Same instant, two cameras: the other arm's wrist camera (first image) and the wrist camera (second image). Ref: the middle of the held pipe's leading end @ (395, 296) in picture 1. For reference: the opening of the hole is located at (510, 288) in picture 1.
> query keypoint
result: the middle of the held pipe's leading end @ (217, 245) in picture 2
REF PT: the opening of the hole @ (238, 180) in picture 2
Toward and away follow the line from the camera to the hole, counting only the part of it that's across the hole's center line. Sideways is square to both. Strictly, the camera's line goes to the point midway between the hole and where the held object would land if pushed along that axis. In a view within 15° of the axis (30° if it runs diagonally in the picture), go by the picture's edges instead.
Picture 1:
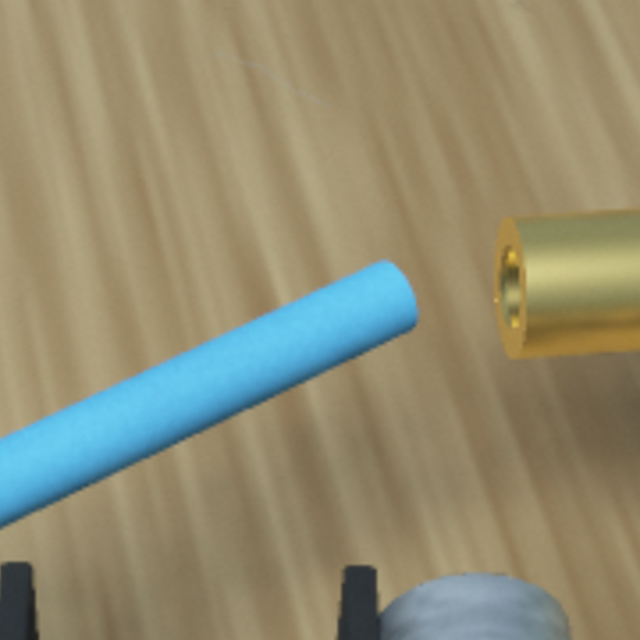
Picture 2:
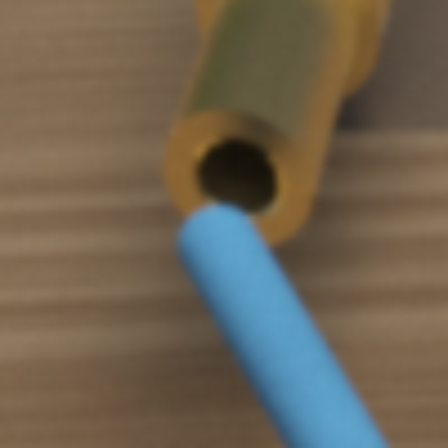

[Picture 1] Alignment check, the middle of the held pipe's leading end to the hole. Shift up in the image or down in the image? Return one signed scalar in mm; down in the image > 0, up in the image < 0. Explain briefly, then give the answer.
Leading end at (395, 296), hole at (510, 288)
Gap along the axis ≈ 9.8 mm
Pushed straight in, it lands at (510, 288)
Its miss has a component of 0.1 px down in the image
Scale that way ≈ 11.97 px/mm
Offset = 0.1 / 11.97 = 0.0 mm
Answer: 0.0
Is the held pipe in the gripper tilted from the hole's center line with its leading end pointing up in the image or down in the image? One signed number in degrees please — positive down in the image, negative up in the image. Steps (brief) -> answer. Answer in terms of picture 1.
Leading end at (395, 296)
30 mm back along its center line: (86, 443)
If it were straight, that would be at (38, 320)
The difference has a component of 122.1 px down in the image
At about 12.35 px/mm, that's 122.1 / 12.35 = 9.9 mm
Its rear end leans asin(9.9 / 30) = 19° that way, so its leading end points up in the image
Answer: -19
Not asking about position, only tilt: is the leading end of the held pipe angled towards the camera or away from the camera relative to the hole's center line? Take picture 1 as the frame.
Away
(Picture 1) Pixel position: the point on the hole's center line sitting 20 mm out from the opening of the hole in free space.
(274, 304)
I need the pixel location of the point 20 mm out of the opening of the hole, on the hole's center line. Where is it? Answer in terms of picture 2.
(194, 318)
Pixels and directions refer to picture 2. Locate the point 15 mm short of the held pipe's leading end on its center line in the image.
(275, 344)
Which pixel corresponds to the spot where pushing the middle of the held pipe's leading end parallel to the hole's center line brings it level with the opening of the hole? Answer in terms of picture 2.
(238, 180)
